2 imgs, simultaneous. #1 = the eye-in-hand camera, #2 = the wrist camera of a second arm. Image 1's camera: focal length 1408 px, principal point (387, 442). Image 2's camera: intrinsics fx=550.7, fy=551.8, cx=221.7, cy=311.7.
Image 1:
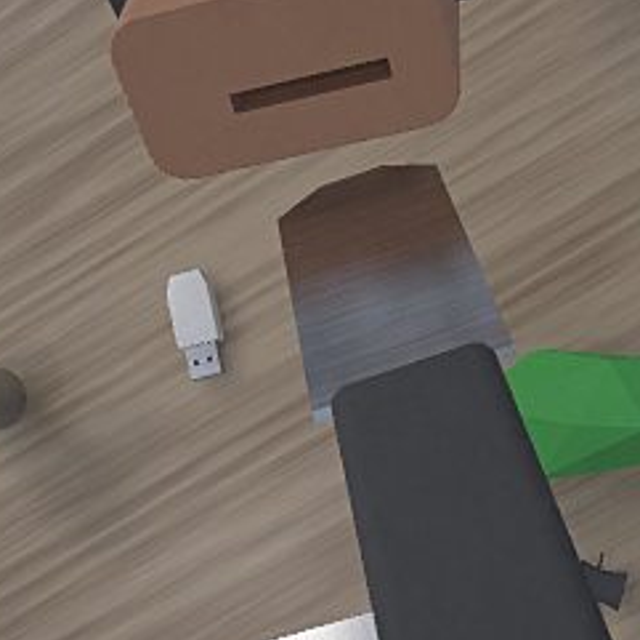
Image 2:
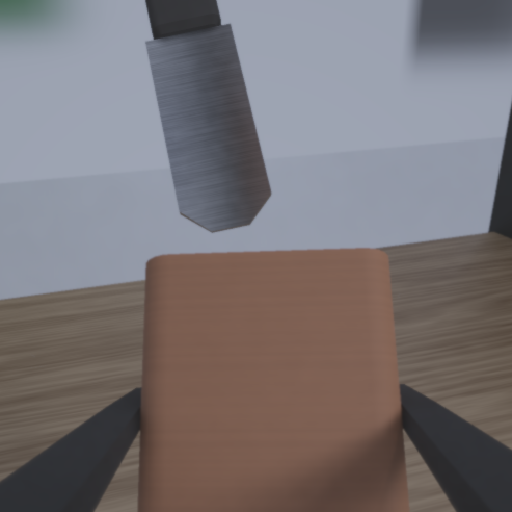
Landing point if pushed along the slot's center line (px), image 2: (231, 288)
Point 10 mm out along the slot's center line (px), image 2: (251, 241)
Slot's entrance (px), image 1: (310, 86)
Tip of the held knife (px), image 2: (230, 228)
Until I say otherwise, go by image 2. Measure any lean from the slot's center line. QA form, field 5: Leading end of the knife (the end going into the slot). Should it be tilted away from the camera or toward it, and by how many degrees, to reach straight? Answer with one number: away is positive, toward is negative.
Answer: -1.8°
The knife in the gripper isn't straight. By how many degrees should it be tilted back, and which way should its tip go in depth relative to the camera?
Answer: 1.8°, tip toward the camera
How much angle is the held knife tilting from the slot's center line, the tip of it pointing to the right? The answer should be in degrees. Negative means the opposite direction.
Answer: 11.3
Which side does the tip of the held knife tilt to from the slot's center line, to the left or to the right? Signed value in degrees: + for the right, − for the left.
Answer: 11.3
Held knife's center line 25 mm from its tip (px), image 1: (371, 242)
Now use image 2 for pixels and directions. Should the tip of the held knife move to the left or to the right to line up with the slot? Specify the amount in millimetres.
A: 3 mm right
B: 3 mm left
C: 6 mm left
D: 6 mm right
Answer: D
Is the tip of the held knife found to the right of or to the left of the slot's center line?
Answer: Left
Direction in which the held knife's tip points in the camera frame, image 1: [-0.14, -0.55, 0.82]
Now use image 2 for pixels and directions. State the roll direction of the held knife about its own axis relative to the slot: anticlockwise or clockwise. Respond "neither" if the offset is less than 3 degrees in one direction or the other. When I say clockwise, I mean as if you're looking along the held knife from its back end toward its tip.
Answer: neither
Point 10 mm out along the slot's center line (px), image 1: (305, 111)
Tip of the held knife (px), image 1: (352, 178)
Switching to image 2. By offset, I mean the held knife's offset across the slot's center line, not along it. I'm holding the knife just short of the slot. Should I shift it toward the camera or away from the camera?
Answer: I should shift it toward the camera.
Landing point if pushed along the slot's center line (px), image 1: (358, 128)
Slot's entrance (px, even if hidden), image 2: (251, 277)
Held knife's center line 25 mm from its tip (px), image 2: (214, 152)
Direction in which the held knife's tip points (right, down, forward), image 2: [0.20, 0.95, -0.22]
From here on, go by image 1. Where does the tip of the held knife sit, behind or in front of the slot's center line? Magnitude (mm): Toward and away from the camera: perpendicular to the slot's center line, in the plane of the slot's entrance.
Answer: Behind, 7 mm
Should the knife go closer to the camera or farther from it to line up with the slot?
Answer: Closer
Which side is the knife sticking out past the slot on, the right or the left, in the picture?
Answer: right
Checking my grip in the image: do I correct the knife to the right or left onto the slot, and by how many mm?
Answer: Left, 10 mm
